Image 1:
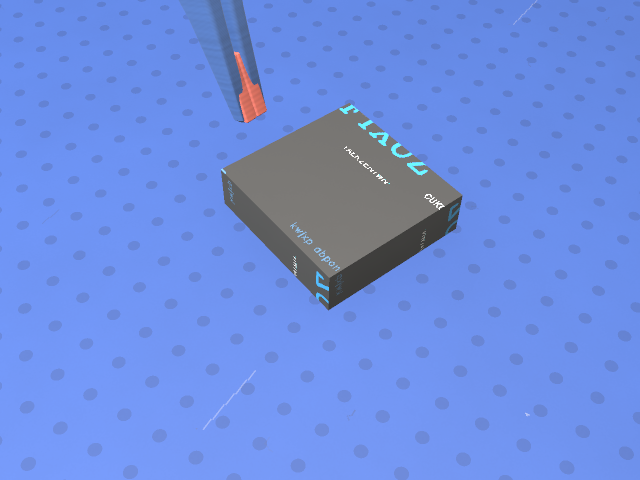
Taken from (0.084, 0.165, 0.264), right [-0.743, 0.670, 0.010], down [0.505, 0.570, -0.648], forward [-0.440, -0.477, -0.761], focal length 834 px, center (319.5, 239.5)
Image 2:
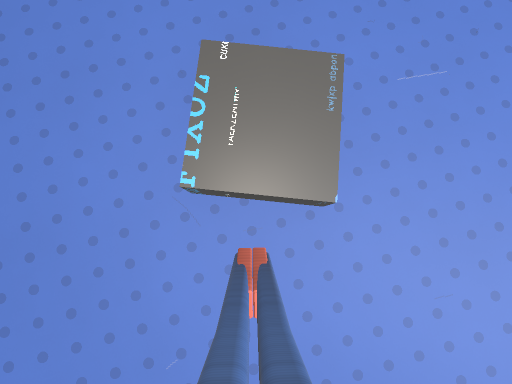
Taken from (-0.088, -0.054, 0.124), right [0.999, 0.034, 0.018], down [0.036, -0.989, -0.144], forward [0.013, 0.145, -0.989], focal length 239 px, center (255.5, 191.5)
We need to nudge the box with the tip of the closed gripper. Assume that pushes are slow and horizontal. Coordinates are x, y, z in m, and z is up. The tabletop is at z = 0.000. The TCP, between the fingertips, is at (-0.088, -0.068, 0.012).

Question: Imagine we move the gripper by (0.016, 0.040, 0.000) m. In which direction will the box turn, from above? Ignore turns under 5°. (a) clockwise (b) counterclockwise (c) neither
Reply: b

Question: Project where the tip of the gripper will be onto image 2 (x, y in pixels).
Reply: (288, 172)

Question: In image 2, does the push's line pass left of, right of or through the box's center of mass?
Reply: Right of it

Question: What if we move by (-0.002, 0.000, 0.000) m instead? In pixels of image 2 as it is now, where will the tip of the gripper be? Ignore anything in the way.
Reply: (248, 258)

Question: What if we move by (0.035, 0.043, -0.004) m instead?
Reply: (325, 170)

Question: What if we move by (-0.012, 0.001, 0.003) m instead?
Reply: (224, 255)
